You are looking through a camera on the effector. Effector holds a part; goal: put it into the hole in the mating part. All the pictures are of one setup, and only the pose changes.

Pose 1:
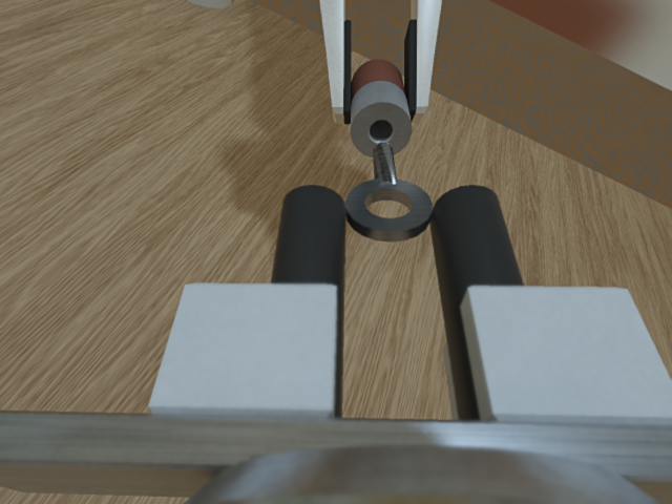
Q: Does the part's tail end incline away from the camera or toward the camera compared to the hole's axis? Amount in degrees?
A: 0°
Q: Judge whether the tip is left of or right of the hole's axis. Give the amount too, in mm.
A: 0 mm
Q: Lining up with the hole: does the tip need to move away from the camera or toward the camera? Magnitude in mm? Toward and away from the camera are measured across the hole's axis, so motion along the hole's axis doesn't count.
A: 0 mm
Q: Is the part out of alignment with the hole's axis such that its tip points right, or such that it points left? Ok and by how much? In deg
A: 0°
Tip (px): (382, 150)

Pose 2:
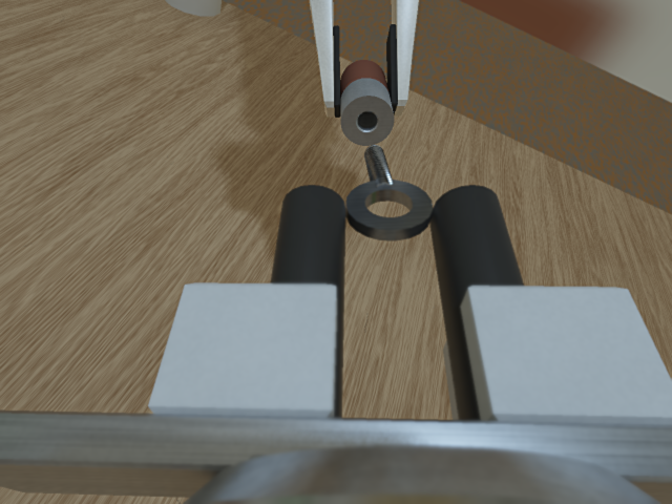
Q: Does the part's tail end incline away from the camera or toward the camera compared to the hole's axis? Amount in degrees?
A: Toward, 1°
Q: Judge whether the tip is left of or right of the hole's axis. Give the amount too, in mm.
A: Right, 1 mm
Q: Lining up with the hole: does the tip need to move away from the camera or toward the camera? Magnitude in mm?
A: Away, 4 mm
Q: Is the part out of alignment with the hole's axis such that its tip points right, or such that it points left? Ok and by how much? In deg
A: Left, 4°
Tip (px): (373, 153)

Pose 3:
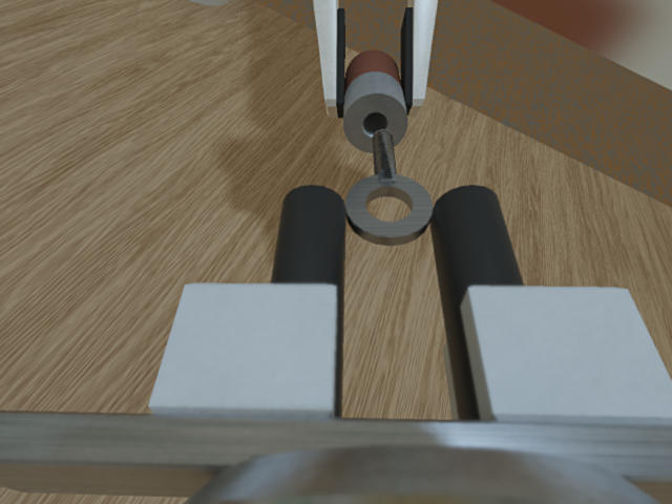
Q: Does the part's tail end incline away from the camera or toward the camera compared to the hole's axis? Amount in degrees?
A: Away, 9°
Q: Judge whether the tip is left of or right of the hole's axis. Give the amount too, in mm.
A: Right, 1 mm
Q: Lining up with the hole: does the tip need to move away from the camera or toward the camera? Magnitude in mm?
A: 0 mm
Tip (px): (382, 137)

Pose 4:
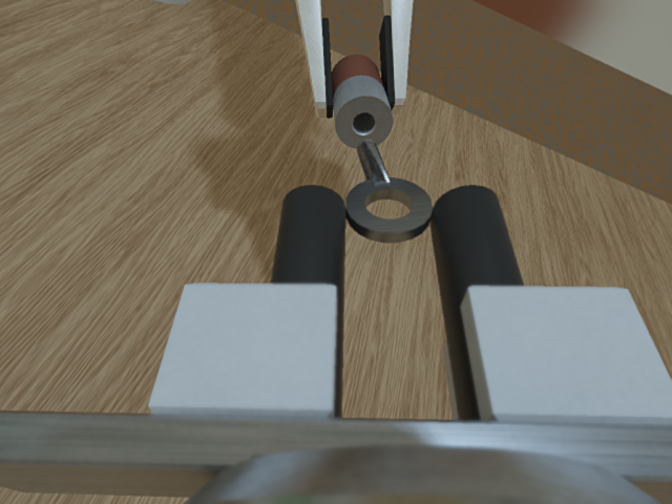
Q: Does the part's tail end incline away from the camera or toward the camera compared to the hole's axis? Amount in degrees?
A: Away, 2°
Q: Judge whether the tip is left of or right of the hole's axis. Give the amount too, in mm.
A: Left, 1 mm
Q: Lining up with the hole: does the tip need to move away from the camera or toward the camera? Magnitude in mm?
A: Away, 3 mm
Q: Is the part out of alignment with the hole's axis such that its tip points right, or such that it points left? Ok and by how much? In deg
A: Left, 5°
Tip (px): (366, 147)

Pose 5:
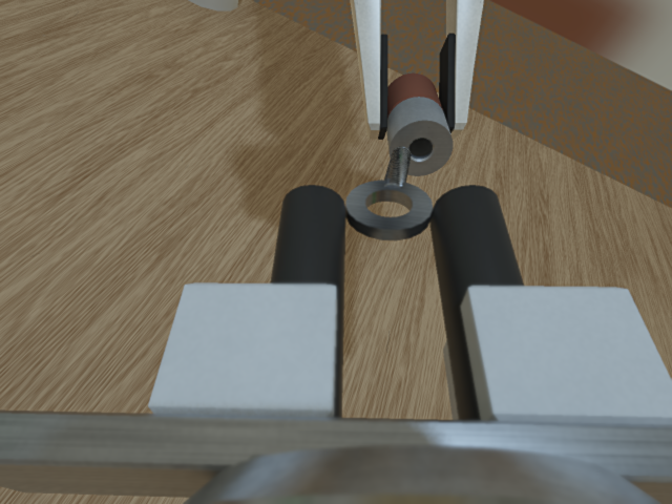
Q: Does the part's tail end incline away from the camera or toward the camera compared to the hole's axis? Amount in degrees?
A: Toward, 6°
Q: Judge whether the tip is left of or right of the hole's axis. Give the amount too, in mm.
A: Left, 5 mm
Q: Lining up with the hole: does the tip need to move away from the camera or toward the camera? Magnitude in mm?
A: Away, 2 mm
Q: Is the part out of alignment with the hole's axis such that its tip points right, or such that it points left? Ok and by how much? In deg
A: Right, 10°
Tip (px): (401, 155)

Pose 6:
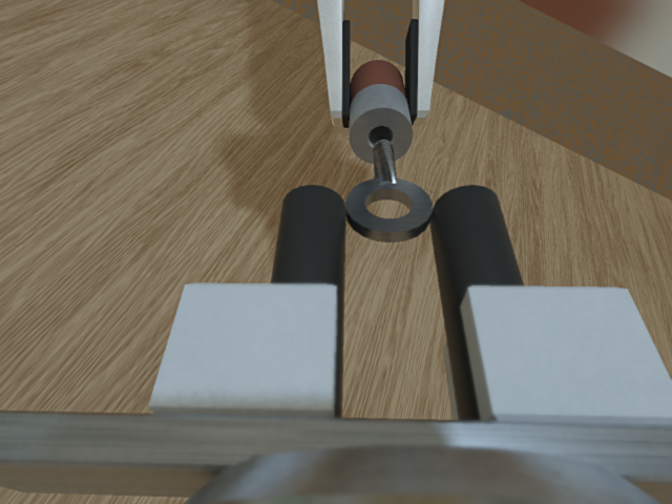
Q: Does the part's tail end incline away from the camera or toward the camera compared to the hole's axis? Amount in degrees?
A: 0°
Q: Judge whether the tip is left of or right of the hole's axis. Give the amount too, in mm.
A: 0 mm
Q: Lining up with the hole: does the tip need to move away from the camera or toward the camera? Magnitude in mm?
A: 0 mm
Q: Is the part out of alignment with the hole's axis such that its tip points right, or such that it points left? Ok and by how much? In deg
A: 0°
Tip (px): (382, 148)

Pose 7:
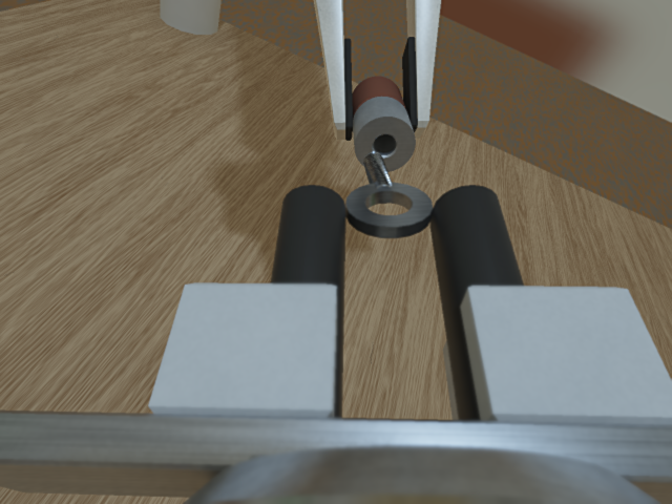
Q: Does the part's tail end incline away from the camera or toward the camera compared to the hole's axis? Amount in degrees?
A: Toward, 3°
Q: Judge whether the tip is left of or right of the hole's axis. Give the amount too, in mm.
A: Left, 4 mm
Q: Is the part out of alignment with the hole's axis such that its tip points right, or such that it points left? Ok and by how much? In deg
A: Left, 4°
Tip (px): (373, 160)

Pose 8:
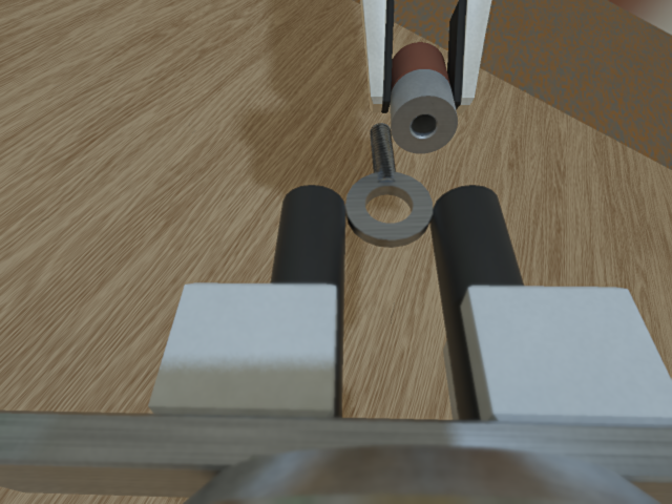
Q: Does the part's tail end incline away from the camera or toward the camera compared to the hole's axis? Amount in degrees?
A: Away, 10°
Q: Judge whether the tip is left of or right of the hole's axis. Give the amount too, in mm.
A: Left, 10 mm
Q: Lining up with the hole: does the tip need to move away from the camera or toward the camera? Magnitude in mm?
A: Away, 3 mm
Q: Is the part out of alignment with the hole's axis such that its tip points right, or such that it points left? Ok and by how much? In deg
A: Left, 3°
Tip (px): (380, 130)
